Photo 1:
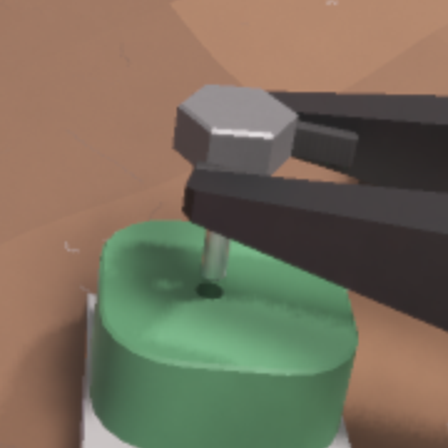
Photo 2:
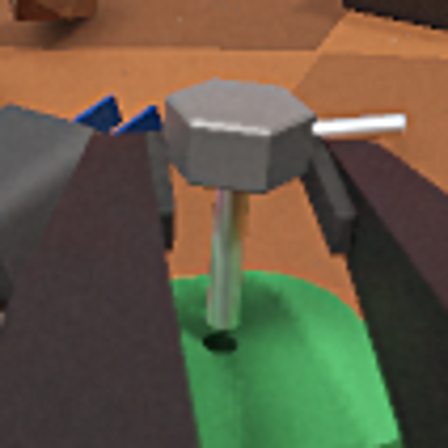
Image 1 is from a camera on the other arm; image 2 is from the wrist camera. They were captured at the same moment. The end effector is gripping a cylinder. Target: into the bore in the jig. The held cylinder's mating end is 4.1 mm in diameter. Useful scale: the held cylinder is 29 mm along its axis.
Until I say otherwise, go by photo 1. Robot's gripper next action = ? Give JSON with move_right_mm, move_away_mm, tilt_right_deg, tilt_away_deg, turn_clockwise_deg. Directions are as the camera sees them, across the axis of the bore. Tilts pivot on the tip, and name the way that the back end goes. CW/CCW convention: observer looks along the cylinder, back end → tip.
{"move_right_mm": 0.0, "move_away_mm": -0.1, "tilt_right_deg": 0, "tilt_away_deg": 0, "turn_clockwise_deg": 0}
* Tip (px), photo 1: [212, 276]
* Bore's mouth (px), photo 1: [209, 290]
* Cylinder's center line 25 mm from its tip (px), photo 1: [233, 135]
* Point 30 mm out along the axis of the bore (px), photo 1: [236, 120]
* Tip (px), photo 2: [221, 325]
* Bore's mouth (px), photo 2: [219, 343]
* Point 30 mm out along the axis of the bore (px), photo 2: [237, 119]
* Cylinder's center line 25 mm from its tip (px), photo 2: [237, 138]
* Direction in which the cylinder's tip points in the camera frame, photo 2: [-0.03, 0.94, 0.35]
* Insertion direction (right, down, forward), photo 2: [-0.03, 0.93, 0.35]
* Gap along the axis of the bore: 3 mm
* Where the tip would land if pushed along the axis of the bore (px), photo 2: [220, 343]
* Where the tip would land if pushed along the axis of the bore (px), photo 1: [210, 290]
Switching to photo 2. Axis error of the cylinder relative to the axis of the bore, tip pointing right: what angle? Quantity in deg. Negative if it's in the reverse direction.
0
